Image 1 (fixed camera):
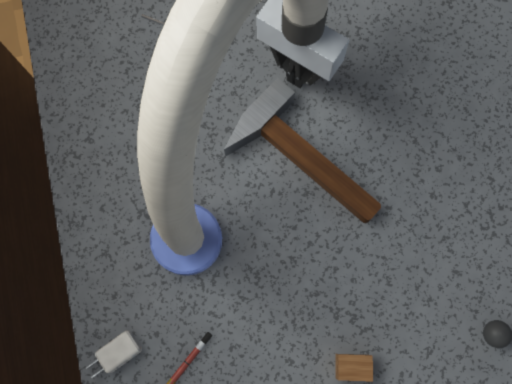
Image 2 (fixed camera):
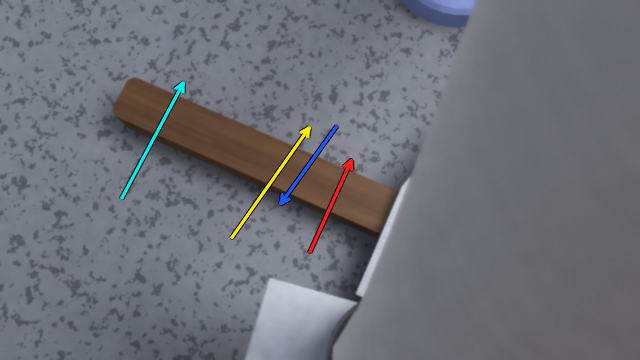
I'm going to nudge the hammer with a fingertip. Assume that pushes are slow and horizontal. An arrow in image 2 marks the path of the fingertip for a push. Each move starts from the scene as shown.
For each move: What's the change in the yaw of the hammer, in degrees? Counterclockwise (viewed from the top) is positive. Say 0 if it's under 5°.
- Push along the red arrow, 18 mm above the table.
-42
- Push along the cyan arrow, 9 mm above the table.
-19
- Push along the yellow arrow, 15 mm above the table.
-36
